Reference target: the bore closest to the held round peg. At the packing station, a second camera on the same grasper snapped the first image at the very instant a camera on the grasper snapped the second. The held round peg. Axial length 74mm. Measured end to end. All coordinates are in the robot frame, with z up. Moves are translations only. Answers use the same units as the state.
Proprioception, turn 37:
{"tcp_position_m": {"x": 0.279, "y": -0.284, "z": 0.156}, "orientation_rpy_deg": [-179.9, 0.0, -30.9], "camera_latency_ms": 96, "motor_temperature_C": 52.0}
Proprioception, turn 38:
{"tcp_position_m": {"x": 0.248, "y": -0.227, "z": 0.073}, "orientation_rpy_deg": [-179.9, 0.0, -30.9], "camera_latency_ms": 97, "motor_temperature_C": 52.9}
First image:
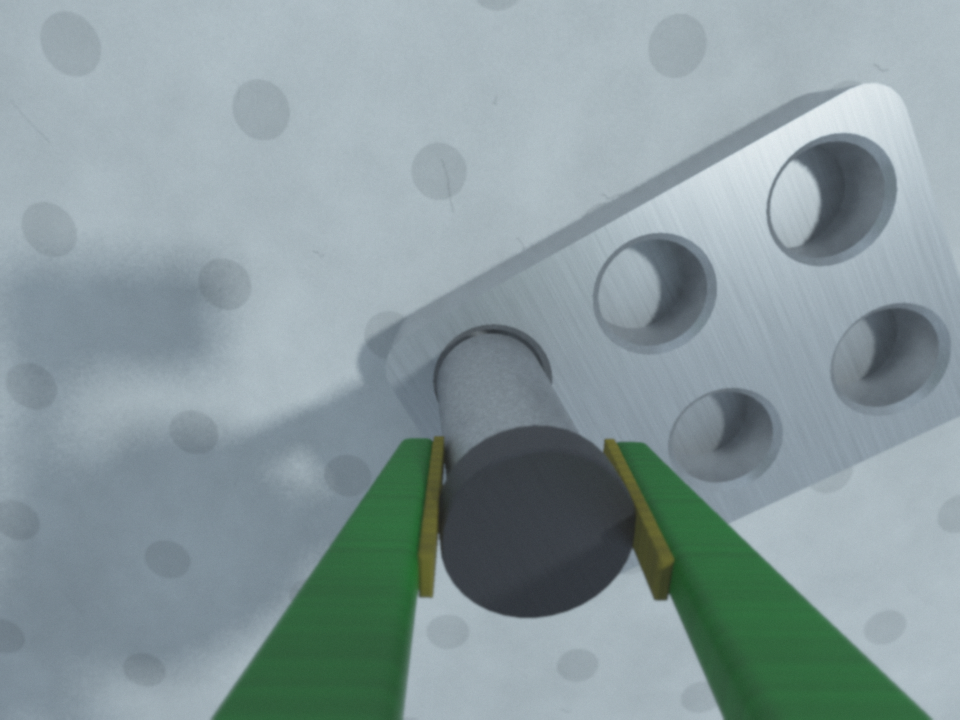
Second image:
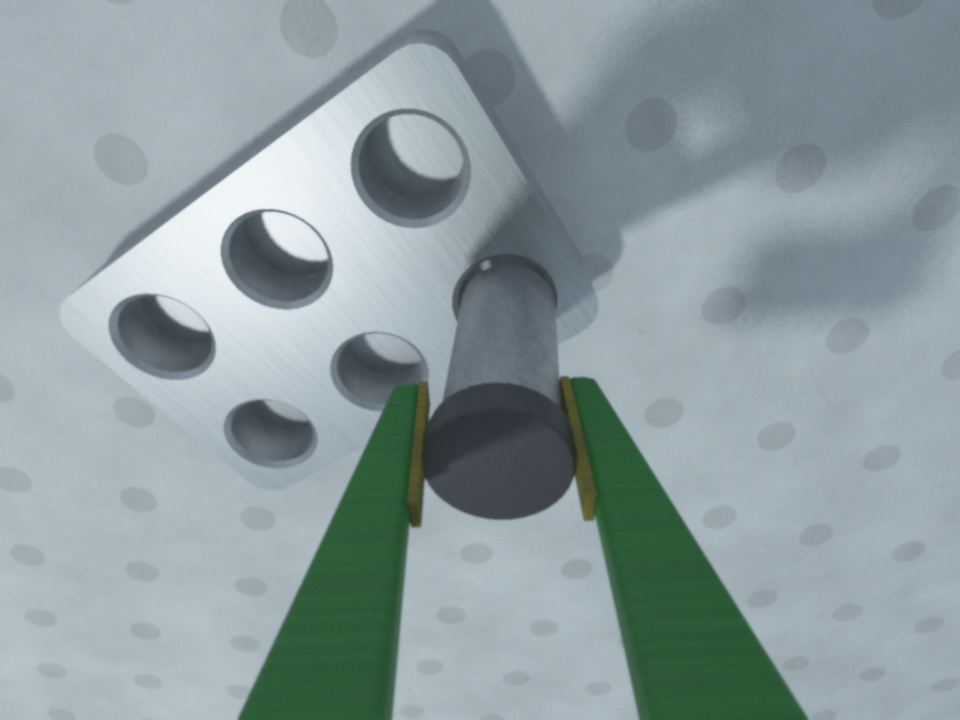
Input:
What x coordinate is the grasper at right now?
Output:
0.248 m
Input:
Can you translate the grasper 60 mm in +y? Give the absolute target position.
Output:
{"x": 0.248, "y": -0.167, "z": 0.073}
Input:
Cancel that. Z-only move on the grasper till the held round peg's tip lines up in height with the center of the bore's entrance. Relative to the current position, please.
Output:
{"x": 0.000, "y": 0.000, "z": -0.001}
